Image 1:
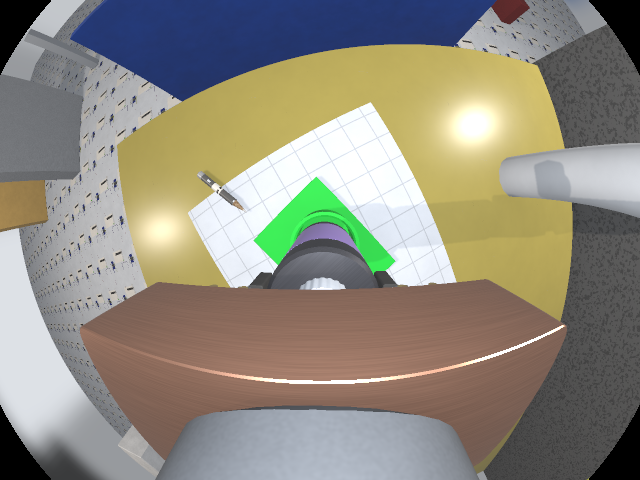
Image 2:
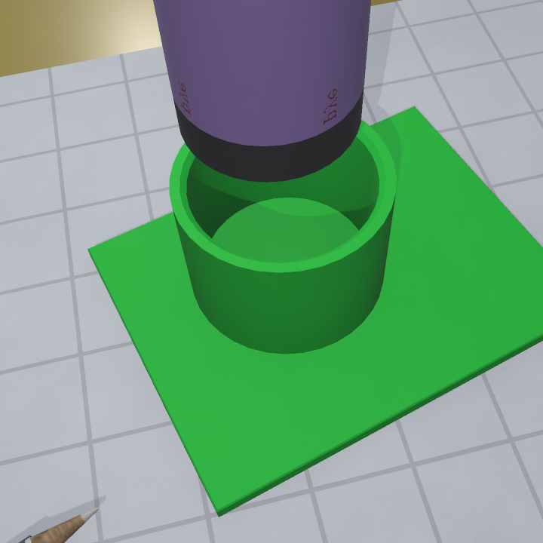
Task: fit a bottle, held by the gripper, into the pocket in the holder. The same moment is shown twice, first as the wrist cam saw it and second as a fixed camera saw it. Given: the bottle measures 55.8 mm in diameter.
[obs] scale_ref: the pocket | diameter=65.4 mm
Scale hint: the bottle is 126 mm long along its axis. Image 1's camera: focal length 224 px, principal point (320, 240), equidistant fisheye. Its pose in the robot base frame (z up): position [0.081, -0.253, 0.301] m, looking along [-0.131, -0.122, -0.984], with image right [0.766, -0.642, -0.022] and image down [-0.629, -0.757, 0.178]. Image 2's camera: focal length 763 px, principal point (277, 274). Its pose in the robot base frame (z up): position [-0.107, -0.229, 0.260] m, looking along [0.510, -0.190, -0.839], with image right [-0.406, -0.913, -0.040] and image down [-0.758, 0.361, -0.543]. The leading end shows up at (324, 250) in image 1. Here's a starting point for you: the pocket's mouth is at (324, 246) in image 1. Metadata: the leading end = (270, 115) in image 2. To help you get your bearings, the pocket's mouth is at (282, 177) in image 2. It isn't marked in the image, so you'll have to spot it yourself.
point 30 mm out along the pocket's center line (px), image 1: (324, 253)
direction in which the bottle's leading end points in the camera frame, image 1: [0.03, -0.18, 0.98]
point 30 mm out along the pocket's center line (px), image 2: (278, 113)
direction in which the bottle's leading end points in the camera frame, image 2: [0.04, 0.54, 0.84]
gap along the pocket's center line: 28.6 mm
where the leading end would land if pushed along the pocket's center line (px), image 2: (274, 176)
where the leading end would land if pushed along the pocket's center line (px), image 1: (324, 244)
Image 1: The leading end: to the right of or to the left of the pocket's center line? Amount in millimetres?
left, 0.2 mm
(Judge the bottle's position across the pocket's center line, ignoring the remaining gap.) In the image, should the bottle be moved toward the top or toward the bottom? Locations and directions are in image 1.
Bottom
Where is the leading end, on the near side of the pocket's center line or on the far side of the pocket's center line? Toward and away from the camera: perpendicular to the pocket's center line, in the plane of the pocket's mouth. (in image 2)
far side
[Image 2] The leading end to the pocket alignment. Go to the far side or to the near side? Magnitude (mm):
near side, 0.7 mm
